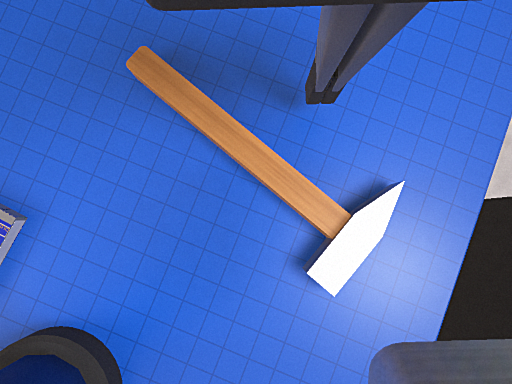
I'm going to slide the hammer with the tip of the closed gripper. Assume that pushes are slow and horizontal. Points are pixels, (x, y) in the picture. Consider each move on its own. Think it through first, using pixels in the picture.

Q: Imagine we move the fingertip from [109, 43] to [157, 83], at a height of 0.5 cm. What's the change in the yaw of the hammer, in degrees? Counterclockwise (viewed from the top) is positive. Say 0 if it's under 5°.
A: Center of mass: [335, 228]
Looking along the push, its line passes 0.1 cm right of the center of mass.
That leaves almost no lever to turn it.
Answer: 0

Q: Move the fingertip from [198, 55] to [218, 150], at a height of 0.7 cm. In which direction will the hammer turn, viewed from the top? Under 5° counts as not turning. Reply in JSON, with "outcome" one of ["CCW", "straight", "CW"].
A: Center of mass: [335, 228]
Looking along the push, its line passes 6.7 cm right of the center of mass.
Pushing on the right turns it counterclockwise.
Answer: {"outcome": "CCW"}

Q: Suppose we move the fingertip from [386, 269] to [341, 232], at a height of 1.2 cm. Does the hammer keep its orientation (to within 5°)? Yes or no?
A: Center of mass: [335, 228]
Looking along the push, its line passes 0.1 cm right of the center of mass.
That leaves almost no lever to turn it.
Answer: Yes
